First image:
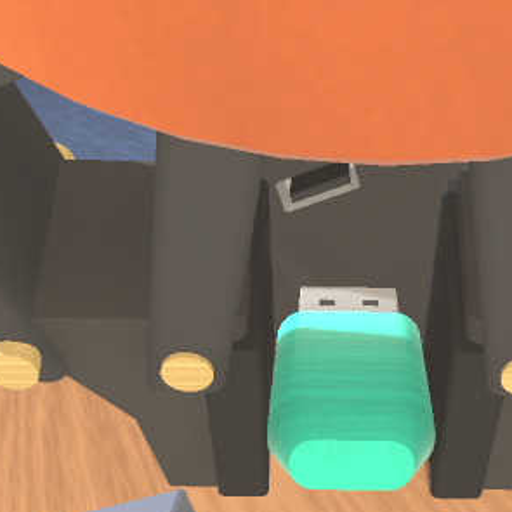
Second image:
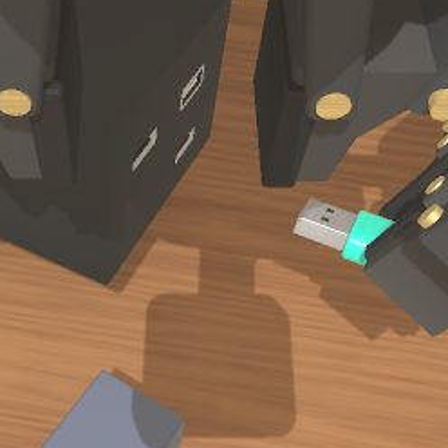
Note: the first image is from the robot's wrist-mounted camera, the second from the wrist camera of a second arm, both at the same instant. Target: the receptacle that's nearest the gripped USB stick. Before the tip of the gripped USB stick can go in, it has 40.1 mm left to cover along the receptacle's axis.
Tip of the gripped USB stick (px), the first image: [347, 304]
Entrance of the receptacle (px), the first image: [317, 185]
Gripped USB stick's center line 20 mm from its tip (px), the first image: [349, 367]
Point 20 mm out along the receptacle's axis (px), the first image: [316, 227]
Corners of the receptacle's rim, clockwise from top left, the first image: [275, 183], [350, 156], [360, 187], [285, 213]
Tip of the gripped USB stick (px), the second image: [301, 214]
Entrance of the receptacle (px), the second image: [144, 149]
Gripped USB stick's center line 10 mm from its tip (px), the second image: [342, 229]
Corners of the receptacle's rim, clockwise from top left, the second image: [156, 126], [155, 141], [132, 171], [133, 157]
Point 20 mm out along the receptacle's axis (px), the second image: [220, 178]
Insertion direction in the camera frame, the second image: [-0.89, -0.38, 0.25]
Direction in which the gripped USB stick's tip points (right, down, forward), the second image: [-0.89, -0.36, 0.27]
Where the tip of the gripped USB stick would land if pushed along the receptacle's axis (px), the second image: [149, 155]
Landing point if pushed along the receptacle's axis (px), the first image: [344, 206]
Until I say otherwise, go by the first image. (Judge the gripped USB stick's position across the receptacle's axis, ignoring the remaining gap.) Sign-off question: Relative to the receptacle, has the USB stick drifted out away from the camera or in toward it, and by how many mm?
Out away from the camera, 3.2 mm
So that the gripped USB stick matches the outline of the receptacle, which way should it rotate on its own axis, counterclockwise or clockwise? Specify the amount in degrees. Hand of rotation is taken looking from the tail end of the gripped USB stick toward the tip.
19.6° counterclockwise
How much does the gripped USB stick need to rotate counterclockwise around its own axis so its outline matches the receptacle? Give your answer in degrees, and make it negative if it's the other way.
19.6
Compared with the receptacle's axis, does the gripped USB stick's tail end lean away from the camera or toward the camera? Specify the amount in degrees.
1.4° toward
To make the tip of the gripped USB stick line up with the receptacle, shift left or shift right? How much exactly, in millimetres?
4.1 mm left
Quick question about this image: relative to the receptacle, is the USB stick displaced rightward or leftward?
It's displaced rightward.
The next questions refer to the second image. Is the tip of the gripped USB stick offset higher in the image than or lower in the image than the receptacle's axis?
Lower
